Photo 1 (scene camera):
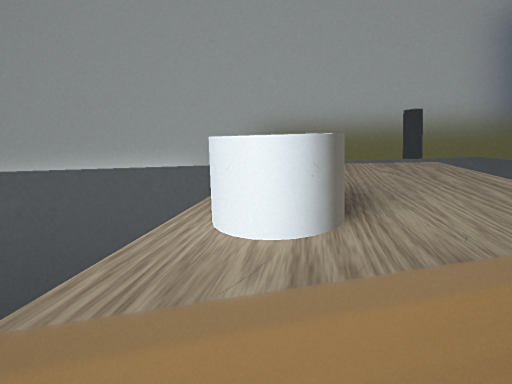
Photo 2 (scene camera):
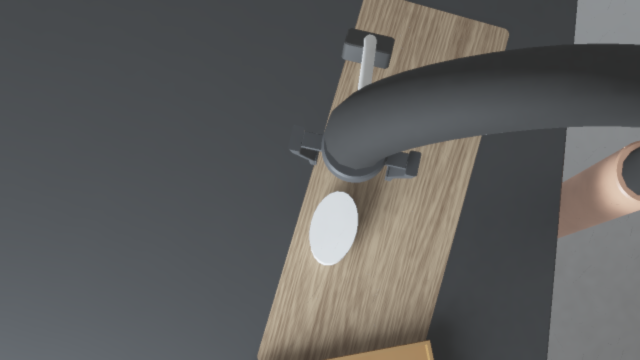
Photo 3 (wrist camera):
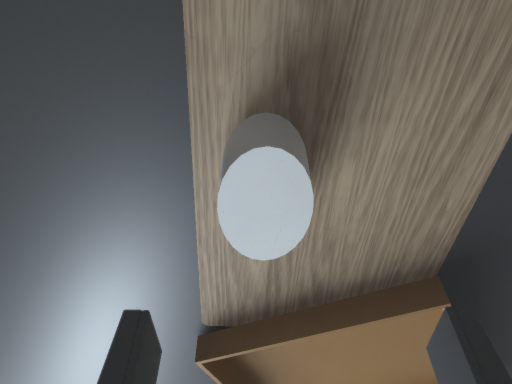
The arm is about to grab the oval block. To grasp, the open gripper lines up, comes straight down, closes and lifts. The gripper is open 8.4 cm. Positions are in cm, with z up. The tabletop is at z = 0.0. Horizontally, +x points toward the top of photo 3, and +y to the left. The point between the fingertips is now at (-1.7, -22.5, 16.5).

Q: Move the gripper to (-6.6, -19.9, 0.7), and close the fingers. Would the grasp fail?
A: Yes.
